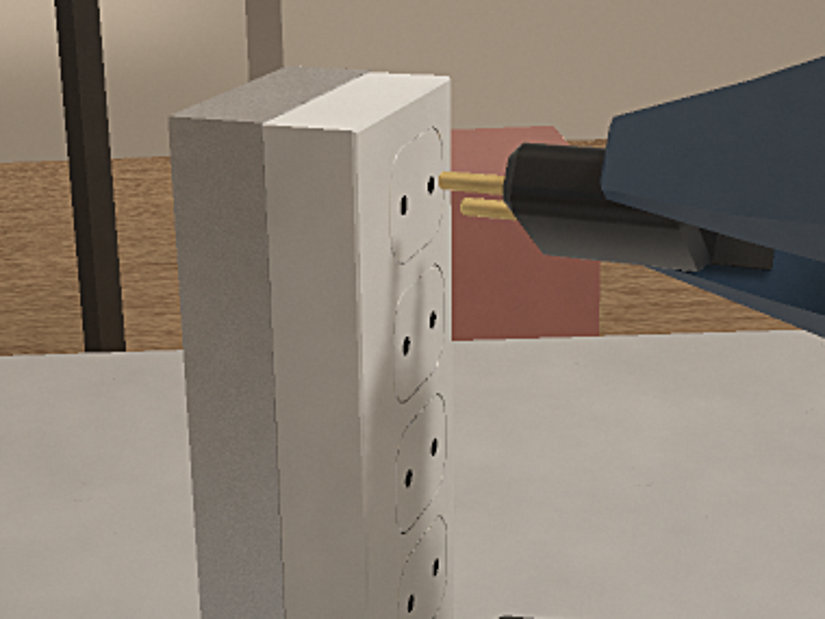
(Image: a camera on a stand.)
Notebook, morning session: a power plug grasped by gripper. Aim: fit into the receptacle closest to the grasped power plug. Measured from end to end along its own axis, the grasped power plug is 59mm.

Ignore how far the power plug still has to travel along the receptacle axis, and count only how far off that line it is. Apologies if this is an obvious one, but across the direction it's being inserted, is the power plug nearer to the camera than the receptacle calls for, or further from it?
nearer

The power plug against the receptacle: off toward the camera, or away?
toward the camera

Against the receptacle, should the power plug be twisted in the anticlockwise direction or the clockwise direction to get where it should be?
anticlockwise

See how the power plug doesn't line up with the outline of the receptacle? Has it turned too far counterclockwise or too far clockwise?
clockwise

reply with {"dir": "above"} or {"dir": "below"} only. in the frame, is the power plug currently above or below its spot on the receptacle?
{"dir": "above"}
